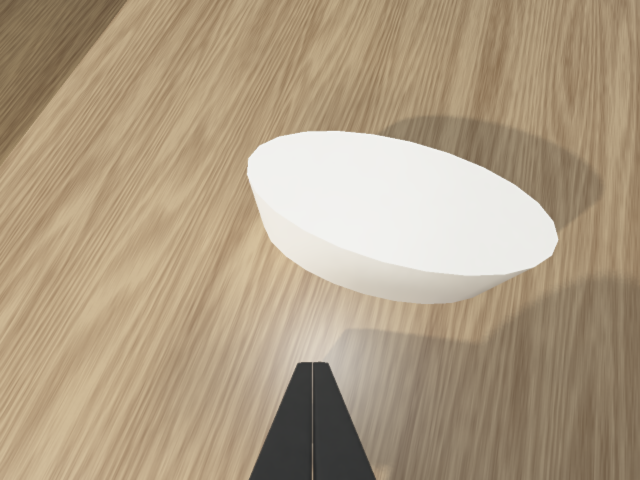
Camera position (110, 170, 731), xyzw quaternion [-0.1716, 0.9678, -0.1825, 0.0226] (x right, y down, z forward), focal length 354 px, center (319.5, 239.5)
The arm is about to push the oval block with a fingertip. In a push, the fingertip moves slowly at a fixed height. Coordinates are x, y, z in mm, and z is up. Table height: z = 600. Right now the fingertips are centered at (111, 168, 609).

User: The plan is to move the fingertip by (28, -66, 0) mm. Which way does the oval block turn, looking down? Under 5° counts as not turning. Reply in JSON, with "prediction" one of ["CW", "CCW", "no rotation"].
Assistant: {"prediction": "CW"}

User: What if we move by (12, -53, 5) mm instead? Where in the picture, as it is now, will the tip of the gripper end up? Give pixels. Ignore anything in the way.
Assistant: (333, 211)

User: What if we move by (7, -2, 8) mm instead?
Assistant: (294, 352)
